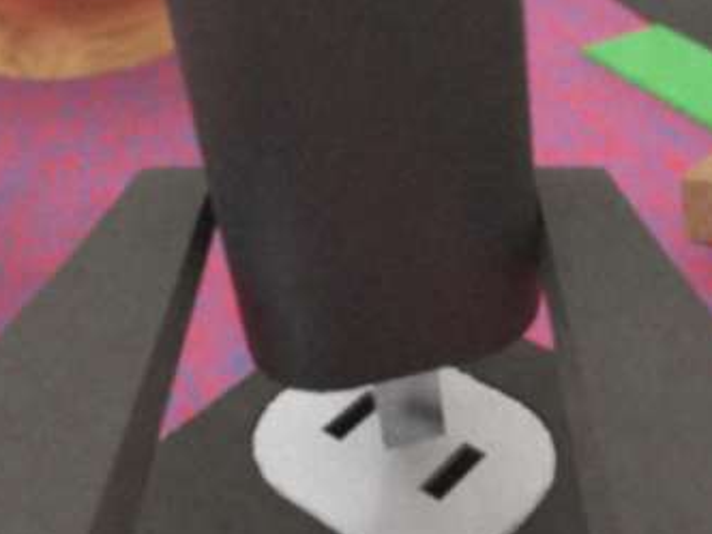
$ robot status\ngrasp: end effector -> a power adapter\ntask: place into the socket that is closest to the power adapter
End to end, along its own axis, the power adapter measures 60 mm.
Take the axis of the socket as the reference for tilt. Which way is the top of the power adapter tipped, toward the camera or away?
toward
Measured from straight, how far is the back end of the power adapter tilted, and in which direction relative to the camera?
5°, toward the camera
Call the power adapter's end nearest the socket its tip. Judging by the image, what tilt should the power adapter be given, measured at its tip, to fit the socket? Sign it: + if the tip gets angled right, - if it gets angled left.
-4°
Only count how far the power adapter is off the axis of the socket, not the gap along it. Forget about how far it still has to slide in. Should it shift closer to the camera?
Yes
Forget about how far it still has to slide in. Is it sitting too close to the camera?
No
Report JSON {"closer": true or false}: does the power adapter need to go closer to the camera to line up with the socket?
{"closer": true}
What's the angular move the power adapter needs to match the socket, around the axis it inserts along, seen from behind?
39 degrees counterclockwise
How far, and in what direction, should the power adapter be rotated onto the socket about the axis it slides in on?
39 degrees counterclockwise
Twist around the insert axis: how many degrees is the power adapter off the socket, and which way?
39°, clockwise
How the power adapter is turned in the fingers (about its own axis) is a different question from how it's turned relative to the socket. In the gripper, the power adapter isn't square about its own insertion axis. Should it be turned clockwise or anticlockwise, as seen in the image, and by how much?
clockwise, 12°
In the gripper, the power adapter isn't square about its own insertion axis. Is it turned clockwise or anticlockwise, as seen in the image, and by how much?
anticlockwise, 12°
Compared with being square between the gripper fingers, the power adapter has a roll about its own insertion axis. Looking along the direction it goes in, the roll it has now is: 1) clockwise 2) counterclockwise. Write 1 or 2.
2
